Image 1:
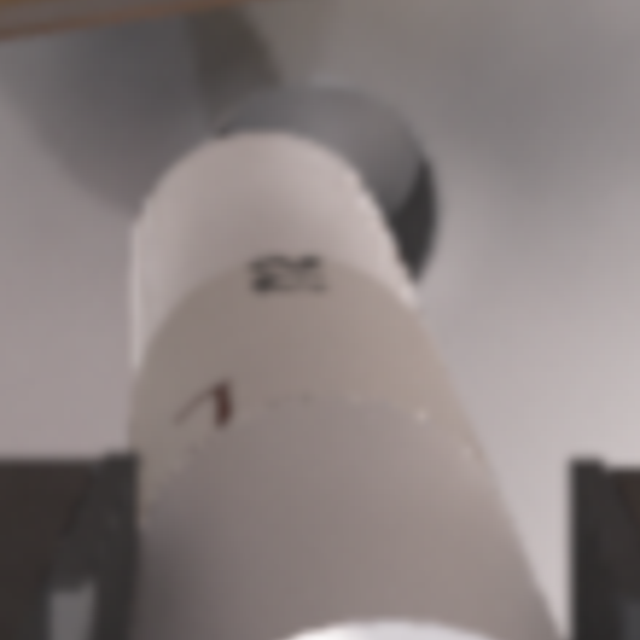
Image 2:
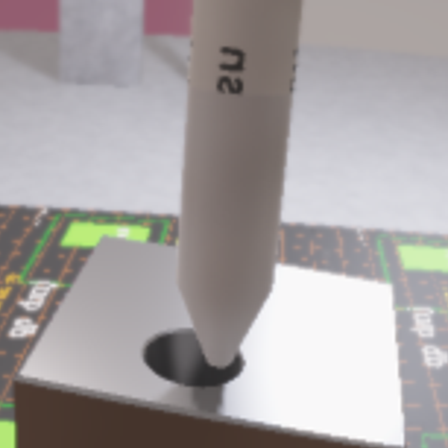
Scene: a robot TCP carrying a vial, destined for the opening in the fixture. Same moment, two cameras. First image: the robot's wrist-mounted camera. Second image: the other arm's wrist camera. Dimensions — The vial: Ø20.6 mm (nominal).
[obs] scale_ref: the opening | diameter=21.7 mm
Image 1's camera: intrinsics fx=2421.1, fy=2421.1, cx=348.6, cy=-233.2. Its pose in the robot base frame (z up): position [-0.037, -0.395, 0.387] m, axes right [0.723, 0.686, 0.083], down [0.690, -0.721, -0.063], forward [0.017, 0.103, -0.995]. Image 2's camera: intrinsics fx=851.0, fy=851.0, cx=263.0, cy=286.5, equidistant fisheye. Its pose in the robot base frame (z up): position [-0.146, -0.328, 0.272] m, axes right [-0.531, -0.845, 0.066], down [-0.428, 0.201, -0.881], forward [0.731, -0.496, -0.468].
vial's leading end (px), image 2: [219, 361]
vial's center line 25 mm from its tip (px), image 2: [227, 253]
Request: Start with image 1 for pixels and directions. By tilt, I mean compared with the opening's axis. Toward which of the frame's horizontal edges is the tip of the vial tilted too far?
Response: Toward the top edge
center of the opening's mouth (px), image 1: [315, 207]
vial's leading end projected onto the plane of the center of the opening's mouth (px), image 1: [250, 207]
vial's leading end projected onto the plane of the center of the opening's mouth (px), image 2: [218, 363]
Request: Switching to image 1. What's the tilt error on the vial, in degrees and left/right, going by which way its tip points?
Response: 5° left
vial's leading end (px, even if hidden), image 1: [249, 208]
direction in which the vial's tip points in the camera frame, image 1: [-0.09, -0.04, 1.00]
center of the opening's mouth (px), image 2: [193, 356]
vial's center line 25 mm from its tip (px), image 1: [264, 278]
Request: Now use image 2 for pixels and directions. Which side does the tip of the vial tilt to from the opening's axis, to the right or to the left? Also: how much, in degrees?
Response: right, 4°
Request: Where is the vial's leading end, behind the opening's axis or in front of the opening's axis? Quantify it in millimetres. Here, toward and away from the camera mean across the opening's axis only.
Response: in front, 1.3 mm
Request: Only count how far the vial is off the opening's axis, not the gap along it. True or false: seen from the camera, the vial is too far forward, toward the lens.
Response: True
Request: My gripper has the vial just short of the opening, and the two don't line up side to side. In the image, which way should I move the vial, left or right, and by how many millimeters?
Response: Left, 5.6 mm
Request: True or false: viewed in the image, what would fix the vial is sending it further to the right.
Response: False
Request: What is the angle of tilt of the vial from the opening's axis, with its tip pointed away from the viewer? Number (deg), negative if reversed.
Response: -6
